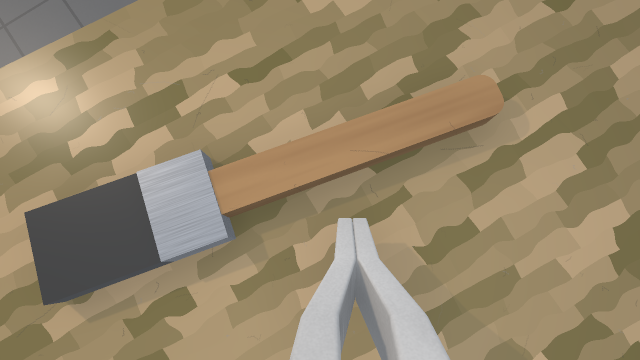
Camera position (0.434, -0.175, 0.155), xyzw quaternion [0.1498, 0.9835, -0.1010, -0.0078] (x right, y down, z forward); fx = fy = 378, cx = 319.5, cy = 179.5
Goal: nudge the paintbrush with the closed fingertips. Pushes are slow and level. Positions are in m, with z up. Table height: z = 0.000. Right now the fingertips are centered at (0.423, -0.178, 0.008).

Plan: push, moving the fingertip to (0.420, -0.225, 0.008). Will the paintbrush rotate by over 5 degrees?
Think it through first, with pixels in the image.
The push goes from (351, 239) to (322, 126).
In the image, it goes mostly up.
The center of mass is at (240, 187).
The push's line passes right of the center of mass.
Pushing up, right of the center of mass, turns it counterclockwise.
Answer: Yes.

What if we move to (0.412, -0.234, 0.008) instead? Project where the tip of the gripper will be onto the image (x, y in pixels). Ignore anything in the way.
(334, 102)
